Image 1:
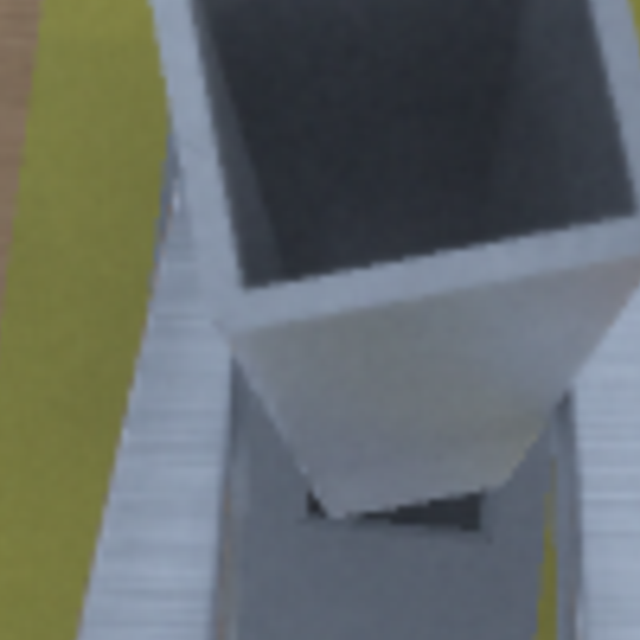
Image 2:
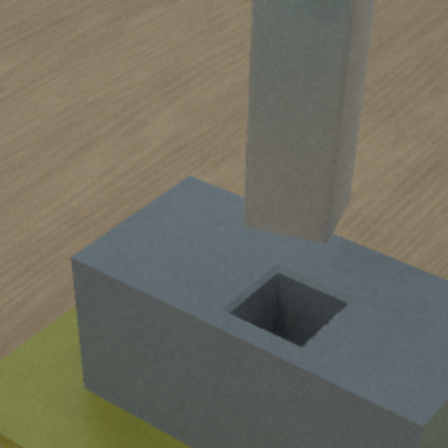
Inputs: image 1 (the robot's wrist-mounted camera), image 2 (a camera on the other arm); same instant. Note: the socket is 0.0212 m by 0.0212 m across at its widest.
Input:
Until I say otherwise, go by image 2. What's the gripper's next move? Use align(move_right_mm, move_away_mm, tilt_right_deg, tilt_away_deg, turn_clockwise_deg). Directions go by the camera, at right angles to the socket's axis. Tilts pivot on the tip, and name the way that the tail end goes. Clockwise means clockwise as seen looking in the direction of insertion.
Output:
align(0.0, -0.3, 0, 0, 16)
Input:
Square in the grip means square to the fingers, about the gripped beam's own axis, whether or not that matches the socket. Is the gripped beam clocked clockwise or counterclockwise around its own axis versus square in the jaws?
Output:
counterclockwise
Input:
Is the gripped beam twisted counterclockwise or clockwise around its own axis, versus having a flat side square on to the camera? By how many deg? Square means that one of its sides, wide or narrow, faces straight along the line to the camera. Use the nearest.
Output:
clockwise, 15 deg
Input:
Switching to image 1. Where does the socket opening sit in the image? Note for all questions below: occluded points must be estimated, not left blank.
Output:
[402, 435]
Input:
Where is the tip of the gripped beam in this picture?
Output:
[400, 410]
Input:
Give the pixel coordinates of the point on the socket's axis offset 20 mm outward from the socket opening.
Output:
[403, 416]
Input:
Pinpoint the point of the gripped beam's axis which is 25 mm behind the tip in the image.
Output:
[401, 380]
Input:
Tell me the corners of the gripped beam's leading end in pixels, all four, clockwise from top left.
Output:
[291, 337], [474, 302], [511, 484], [325, 520]
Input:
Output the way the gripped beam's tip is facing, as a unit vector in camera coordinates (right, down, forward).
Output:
[0.09, 0.19, 0.98]
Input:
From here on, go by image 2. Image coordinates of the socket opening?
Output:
[289, 304]
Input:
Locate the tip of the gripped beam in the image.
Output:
[297, 211]
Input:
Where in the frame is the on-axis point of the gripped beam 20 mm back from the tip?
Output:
[303, 130]
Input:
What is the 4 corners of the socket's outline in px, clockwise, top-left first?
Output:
[229, 309], [278, 268], [349, 299], [301, 343]
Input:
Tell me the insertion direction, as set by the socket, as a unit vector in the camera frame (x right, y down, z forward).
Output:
[0.01, 0.70, 0.72]
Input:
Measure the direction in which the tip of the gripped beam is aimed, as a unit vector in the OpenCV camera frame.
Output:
[0.01, 0.70, 0.72]
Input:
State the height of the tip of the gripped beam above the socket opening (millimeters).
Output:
26 mm
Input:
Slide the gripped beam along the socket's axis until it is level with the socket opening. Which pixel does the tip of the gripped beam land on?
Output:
[289, 303]
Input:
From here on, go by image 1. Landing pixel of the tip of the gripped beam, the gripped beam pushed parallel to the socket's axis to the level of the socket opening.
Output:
[400, 436]
